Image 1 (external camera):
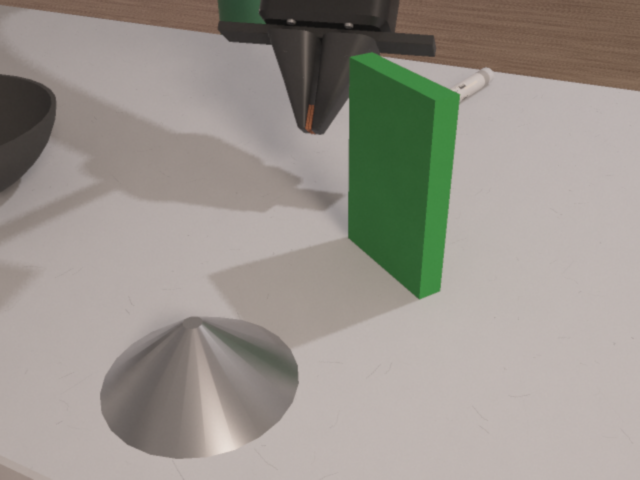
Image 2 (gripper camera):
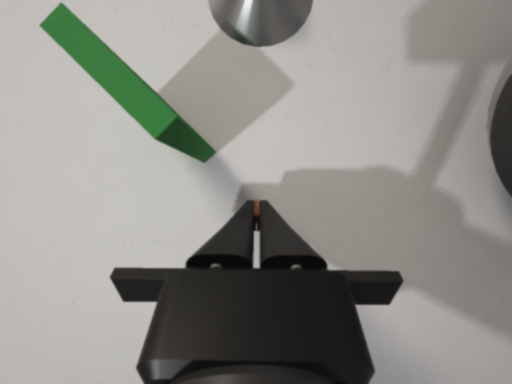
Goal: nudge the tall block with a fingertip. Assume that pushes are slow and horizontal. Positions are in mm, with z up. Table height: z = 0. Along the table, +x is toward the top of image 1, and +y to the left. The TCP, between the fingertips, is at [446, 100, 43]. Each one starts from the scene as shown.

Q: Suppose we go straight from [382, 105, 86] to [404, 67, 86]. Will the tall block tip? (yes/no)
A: yes

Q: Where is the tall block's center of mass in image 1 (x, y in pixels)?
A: [395, 176]

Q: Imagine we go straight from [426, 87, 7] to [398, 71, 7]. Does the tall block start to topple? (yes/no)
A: no

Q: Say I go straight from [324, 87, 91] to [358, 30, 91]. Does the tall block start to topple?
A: Yes

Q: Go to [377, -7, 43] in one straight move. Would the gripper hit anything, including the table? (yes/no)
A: no

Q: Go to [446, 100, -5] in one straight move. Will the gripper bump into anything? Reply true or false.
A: true

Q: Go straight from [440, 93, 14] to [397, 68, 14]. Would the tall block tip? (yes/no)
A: no

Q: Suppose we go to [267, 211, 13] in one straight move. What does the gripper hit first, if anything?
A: The tall block
